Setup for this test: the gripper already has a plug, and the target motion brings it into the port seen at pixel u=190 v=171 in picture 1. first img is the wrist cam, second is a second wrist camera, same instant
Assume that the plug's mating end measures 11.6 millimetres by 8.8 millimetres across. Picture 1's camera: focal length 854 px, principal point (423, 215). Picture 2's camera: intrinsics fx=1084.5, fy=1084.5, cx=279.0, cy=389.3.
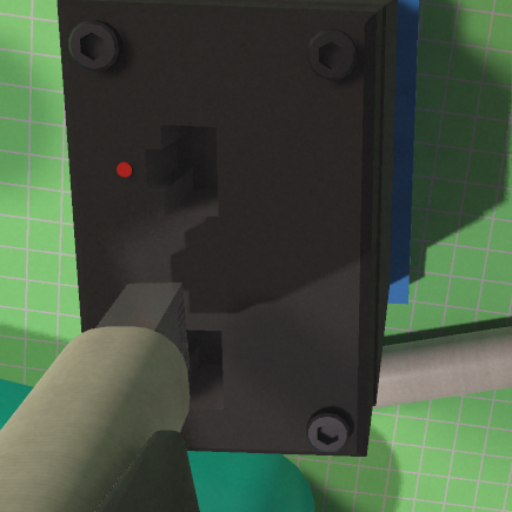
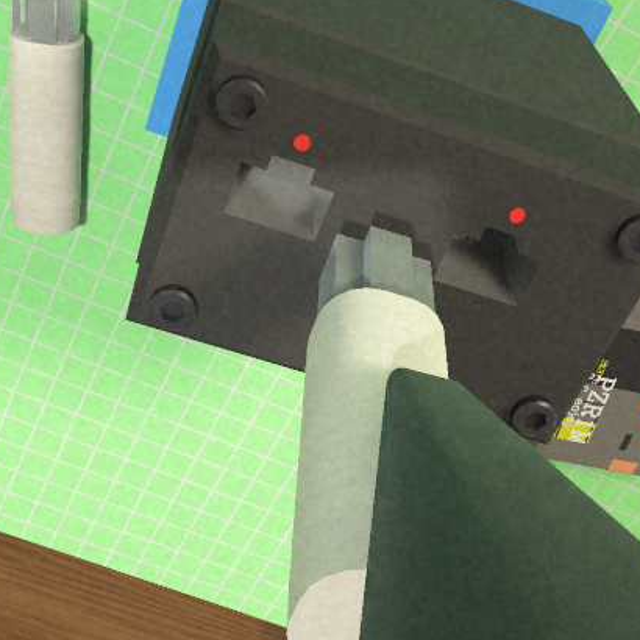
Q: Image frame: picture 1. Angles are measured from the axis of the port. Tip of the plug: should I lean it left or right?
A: Right.
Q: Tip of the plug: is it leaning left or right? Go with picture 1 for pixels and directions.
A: Left.
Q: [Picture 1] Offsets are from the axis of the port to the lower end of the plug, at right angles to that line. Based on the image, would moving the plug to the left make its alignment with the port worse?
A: Yes
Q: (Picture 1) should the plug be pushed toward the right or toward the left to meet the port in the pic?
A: toward the right
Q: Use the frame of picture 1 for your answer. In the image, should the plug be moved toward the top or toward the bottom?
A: Top
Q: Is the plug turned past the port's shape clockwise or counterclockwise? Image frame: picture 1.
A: counterclockwise
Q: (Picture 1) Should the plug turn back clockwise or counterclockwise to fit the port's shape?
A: clockwise
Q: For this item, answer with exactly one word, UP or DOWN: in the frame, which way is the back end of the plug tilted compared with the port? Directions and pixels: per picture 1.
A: DOWN
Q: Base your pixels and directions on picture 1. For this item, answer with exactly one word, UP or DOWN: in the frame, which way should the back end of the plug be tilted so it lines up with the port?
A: UP
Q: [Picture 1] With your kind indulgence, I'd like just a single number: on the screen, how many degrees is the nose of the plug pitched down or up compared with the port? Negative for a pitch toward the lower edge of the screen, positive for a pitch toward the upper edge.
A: +2.0°
